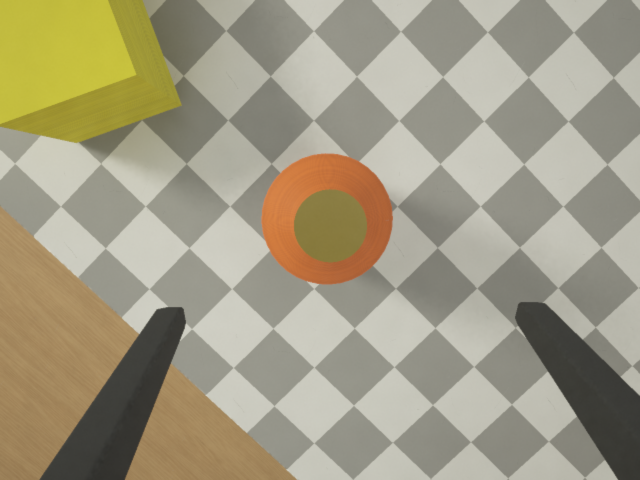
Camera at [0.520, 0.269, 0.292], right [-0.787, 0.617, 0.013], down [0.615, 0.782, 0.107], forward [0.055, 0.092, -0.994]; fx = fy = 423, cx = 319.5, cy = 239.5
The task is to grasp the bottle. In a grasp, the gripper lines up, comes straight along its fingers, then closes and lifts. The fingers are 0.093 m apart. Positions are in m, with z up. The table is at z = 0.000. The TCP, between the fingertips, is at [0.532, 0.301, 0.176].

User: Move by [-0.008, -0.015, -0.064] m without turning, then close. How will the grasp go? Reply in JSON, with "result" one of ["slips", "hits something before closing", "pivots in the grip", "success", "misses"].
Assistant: {"result": "success"}

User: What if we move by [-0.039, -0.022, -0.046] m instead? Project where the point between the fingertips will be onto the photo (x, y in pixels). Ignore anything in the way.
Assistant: [386, 171]

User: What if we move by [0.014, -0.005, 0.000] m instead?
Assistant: [300, 329]

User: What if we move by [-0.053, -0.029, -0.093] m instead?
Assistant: [383, 147]

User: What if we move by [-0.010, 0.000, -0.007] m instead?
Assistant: [375, 286]

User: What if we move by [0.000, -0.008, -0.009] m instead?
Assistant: [332, 284]

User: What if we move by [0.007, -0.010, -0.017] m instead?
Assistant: [310, 286]

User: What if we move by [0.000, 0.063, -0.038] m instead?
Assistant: [443, 412]
